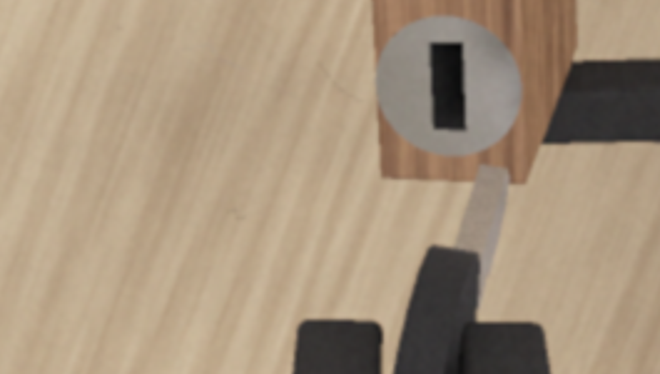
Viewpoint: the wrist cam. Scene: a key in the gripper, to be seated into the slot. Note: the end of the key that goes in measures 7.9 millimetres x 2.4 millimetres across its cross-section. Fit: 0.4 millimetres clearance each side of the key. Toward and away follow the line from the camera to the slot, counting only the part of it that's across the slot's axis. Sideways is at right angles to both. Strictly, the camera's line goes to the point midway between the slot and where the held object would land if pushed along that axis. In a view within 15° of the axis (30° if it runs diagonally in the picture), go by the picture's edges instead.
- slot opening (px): [448, 86]
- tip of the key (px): [494, 188]
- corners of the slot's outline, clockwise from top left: [429, 41], [463, 42], [466, 130], [433, 129]
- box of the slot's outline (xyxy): [429, 41, 466, 130]
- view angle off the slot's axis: 23°
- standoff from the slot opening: 10.9 mm
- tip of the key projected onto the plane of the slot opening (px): [513, 142]
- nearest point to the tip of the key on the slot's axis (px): [425, 130]
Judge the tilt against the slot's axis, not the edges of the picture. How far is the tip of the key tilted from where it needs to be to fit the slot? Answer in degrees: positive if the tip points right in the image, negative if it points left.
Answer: -3°
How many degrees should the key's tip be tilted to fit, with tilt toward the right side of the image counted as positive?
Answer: 3°
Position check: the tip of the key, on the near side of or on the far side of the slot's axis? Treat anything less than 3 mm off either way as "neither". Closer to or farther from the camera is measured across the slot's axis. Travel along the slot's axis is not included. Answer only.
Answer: neither
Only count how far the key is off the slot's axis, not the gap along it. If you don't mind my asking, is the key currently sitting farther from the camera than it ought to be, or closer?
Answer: farther
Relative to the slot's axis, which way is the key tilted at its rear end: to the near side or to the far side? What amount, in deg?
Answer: far side, 5°
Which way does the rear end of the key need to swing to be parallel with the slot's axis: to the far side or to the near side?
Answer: near side
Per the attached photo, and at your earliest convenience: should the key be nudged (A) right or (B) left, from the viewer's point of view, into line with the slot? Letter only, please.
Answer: B
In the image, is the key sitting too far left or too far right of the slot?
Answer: Right
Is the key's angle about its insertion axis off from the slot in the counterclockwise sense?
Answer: No.
